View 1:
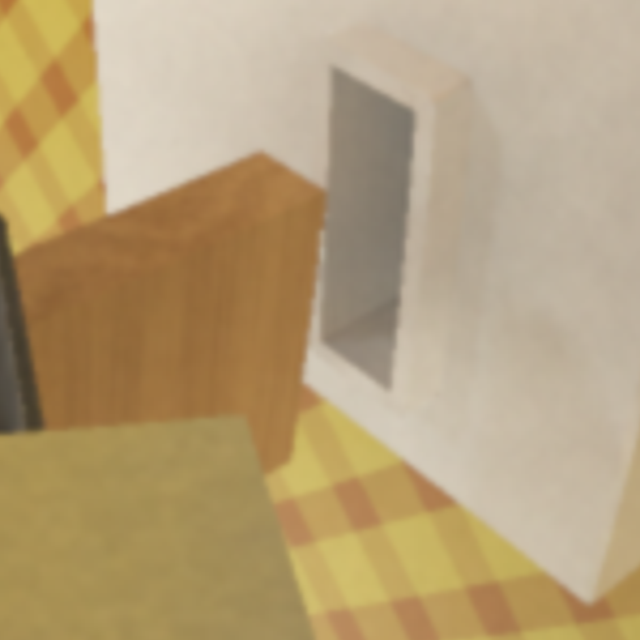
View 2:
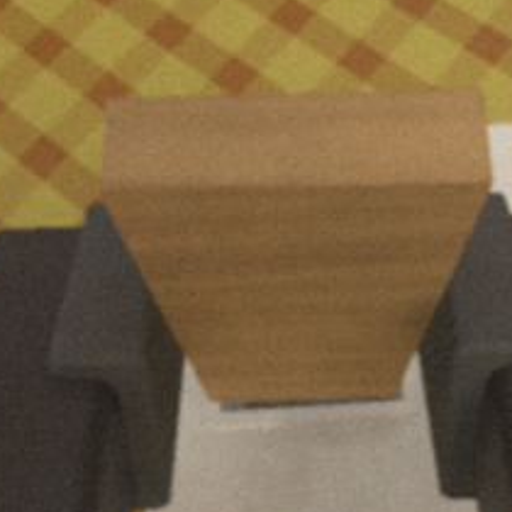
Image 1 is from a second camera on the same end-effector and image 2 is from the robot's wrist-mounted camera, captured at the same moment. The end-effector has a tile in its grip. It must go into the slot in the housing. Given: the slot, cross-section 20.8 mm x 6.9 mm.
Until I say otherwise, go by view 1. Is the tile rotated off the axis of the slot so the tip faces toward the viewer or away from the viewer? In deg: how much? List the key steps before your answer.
If it were straight, the tile would be seen about 58° from end-on
It's seen about 54° from end-on
Its tail end leans 58 - 54 = 4° toward the viewer, so its tip points away from the viewer
So: 4 degrees away
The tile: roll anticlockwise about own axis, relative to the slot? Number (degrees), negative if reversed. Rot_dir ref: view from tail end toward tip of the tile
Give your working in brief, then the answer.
Across its tip, its midline runs from (251, 290) to (312, 334)
Matched to the slot, that would run from (251, 290) to (312, 333)
So it's rolled about 1° clockwise
So: -1
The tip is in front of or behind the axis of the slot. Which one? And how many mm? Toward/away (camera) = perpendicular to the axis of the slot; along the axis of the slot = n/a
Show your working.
View 1: tip at (281, 311), slot at (364, 236)
View 2: tip at (302, 375), slot at (310, 376)
Let g be the gap along the axis, d the offset away from view 1's camera, and s the offset downward in view 1
s ≈ 1.6 mm
In view 1 it looks 6.2 mm out along the axis: 0.8 g + 0.59 d - 0.01 s = 6.2
In view 2 it looks 0.3 mm out along the axis: 0.23 g + 0.81 d - 0.54 s = 0.3
Solving: g = 8.5 mm, d = -1.0 mm
So: 1.0 mm in front
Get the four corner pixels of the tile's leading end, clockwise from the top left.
(263, 148), (330, 190), (294, 459), (238, 414)
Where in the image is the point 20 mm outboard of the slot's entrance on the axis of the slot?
(100, 375)
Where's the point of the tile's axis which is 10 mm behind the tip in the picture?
(146, 378)
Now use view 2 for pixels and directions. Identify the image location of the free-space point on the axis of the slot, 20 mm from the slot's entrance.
(296, 328)
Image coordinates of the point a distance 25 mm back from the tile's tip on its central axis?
(300, 311)
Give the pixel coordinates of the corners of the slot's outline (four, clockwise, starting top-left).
(218, 352), (399, 340), (404, 400), (219, 412)
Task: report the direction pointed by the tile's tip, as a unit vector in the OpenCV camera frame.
[0.00, 0.41, 0.91]
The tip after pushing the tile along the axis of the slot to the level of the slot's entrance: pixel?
(307, 392)
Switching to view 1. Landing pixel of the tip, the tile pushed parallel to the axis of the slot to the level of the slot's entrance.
(384, 254)
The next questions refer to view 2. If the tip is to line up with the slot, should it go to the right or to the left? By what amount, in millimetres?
0.3 mm right
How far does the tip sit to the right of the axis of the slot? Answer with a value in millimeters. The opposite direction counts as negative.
-0.3
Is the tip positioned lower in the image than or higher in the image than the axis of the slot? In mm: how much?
1.8 mm lower
